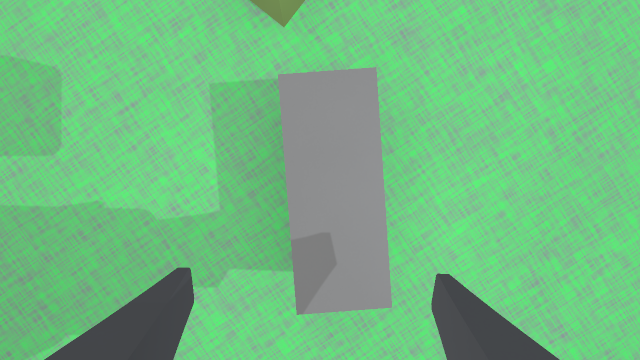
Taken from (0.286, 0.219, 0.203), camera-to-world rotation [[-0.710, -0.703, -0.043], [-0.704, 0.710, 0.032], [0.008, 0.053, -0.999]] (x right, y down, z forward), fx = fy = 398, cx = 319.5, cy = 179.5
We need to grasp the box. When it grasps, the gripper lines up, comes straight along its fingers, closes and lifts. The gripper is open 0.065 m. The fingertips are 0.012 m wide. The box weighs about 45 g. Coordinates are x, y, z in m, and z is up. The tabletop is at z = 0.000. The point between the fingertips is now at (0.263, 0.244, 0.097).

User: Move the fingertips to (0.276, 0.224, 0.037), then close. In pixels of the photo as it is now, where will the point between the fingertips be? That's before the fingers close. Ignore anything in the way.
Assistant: (325, 184)

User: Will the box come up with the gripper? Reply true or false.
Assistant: true

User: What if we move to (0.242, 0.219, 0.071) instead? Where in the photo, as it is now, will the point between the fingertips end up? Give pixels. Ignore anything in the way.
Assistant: (409, 254)

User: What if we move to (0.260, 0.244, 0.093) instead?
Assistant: (320, 289)

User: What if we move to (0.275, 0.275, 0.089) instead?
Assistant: (209, 323)

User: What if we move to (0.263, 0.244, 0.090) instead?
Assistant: (313, 278)
